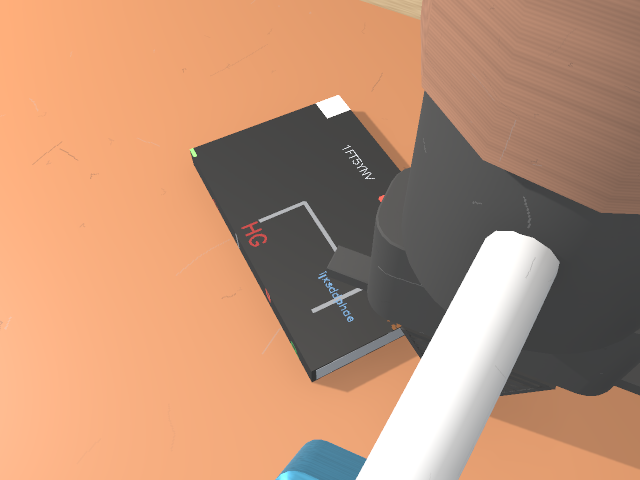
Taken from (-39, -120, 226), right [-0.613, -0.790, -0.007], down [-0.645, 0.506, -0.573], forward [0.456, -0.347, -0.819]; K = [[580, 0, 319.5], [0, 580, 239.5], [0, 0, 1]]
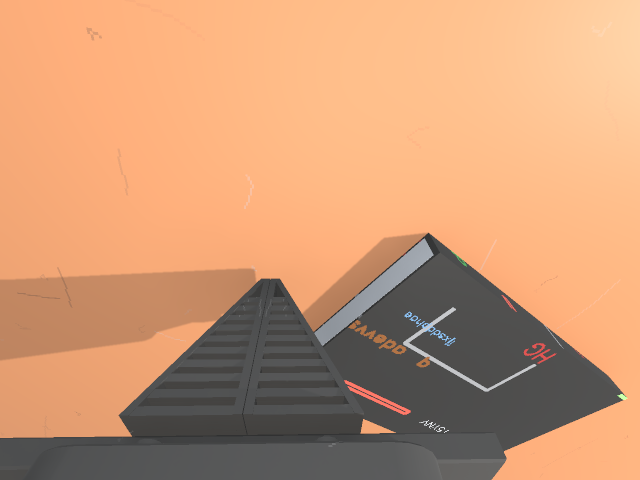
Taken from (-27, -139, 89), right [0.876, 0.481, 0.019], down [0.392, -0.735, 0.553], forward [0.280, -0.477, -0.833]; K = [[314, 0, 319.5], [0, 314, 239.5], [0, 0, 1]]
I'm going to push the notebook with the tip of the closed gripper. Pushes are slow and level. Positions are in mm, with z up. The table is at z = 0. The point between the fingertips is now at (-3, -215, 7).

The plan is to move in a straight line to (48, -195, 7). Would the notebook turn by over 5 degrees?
Yes
